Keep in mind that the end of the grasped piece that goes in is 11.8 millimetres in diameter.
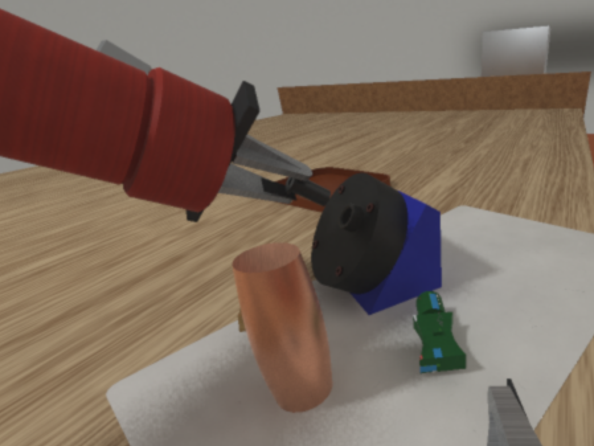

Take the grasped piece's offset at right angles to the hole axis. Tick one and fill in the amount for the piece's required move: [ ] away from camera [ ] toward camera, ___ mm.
Toward camera, 6.8 mm
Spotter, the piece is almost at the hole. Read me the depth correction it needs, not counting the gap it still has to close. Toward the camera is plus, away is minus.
+6.8 mm
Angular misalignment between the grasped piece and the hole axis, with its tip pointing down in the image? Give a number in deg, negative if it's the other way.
1.2
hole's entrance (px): (345, 215)
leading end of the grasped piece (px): (326, 198)
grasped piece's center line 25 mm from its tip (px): (291, 181)
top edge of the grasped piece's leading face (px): (329, 190)
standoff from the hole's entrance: 14.6 mm
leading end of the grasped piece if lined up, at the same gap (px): (327, 207)
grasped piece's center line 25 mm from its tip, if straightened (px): (291, 182)
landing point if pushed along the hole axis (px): (344, 206)
